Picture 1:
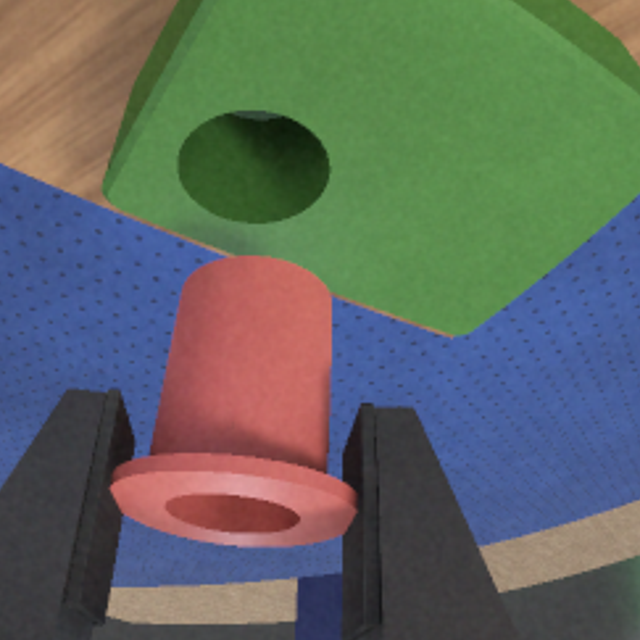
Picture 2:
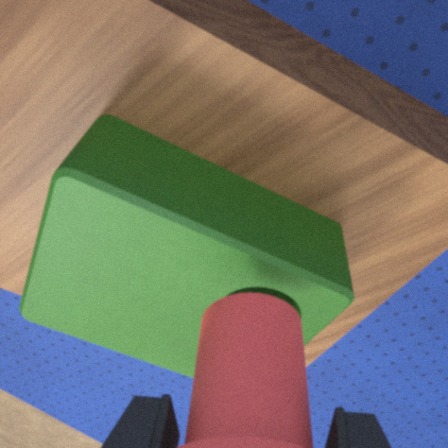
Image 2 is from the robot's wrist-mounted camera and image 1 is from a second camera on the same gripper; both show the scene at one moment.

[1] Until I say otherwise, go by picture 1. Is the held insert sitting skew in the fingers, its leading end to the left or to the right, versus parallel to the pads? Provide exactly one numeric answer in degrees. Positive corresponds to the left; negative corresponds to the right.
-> -2
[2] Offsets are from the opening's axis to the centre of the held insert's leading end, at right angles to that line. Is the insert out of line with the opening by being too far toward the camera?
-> No
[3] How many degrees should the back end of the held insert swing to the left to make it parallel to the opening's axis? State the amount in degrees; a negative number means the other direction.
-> -2
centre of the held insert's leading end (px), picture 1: (256, 304)
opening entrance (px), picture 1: (253, 171)
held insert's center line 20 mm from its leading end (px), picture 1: (242, 431)
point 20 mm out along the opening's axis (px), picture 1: (245, 283)
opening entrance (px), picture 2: (259, 315)
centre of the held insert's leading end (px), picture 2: (251, 326)
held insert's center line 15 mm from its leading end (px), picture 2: (249, 392)
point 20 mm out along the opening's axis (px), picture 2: (255, 387)
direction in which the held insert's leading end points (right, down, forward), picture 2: [0.06, -0.63, 0.78]
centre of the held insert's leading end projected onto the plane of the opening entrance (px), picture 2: (254, 280)
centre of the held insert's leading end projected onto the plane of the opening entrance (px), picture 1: (260, 234)
